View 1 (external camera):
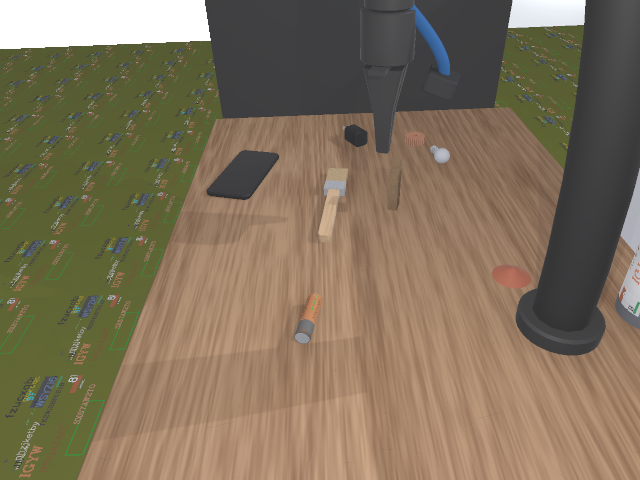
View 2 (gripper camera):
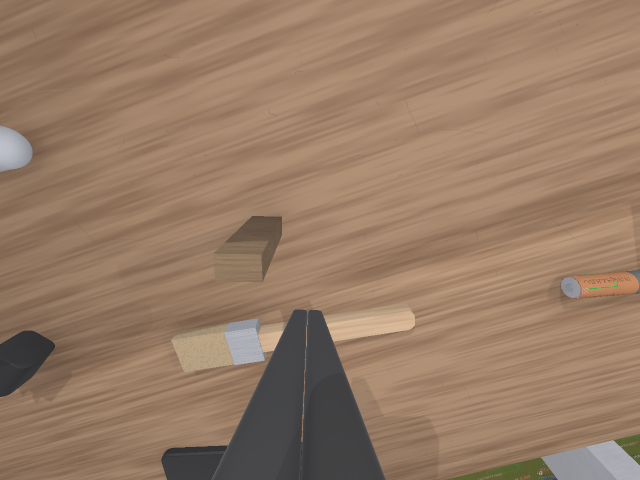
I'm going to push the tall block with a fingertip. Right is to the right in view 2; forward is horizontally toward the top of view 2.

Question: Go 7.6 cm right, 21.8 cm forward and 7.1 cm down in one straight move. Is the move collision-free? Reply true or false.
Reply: true
